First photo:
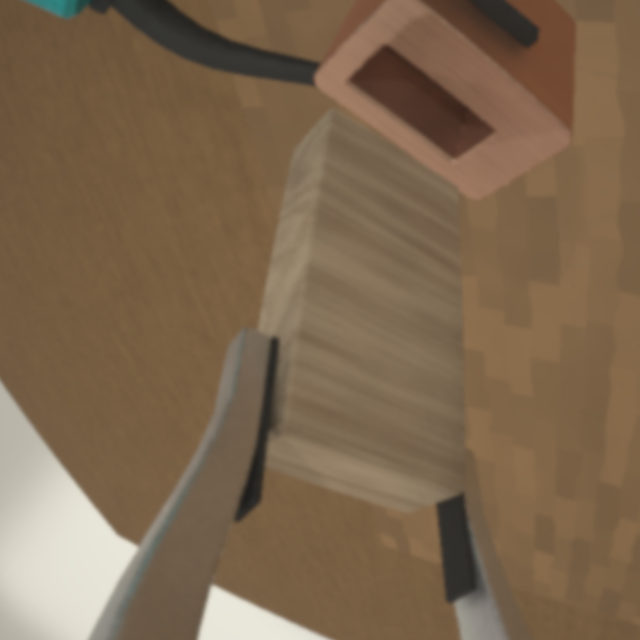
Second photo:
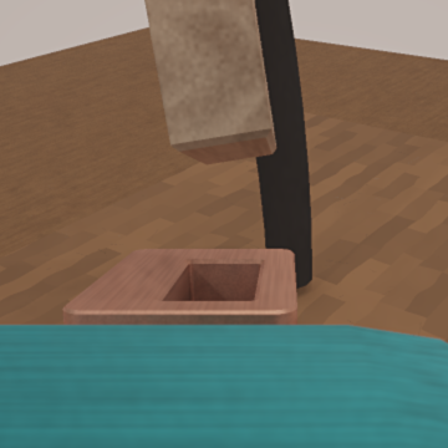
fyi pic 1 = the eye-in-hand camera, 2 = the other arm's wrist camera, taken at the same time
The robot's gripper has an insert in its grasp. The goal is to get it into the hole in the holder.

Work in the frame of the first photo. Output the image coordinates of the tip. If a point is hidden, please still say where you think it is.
[377, 165]
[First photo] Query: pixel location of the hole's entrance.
[422, 106]
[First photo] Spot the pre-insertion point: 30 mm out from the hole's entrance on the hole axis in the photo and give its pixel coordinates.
[400, 177]
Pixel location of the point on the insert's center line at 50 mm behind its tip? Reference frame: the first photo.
[365, 321]
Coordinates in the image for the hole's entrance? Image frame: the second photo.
[216, 277]
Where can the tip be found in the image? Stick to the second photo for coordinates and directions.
[231, 153]
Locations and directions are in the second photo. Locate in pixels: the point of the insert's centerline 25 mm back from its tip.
[210, 22]
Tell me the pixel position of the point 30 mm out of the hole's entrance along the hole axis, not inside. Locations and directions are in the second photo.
[212, 135]
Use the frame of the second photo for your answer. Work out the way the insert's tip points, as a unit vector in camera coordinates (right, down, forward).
[0.15, 0.97, 0.19]
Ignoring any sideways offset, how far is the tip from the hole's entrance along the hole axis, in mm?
26.7 mm
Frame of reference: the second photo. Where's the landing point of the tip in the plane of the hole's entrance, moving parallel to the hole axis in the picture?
[234, 282]
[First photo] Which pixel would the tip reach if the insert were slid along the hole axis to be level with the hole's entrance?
[399, 104]
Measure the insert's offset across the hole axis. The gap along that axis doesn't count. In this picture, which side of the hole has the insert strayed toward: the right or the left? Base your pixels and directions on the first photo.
It has strayed toward the left.
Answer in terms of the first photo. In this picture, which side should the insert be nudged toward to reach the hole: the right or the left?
It should be nudged toward the right.
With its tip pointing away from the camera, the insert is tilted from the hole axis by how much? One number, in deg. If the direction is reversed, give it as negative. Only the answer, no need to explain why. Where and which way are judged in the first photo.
5
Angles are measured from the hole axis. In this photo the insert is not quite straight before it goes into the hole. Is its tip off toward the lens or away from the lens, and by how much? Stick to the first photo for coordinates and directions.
Away from the lens, 5°
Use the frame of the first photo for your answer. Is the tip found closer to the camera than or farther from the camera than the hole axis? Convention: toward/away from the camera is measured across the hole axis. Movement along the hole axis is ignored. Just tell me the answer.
farther
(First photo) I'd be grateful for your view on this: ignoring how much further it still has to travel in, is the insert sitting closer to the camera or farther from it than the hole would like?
farther
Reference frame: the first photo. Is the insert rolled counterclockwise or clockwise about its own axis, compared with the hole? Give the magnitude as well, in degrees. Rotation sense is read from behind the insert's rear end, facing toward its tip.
0 degrees
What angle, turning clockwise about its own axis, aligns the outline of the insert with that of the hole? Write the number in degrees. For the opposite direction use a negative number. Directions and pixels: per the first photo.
0
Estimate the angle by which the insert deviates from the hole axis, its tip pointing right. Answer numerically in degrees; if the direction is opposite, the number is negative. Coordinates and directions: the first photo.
-9
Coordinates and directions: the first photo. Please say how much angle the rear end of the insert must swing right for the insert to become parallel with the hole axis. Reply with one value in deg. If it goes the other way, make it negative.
-9
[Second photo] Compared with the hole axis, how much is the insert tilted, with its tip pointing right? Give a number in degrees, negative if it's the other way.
8
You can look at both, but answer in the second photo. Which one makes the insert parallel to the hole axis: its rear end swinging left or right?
right
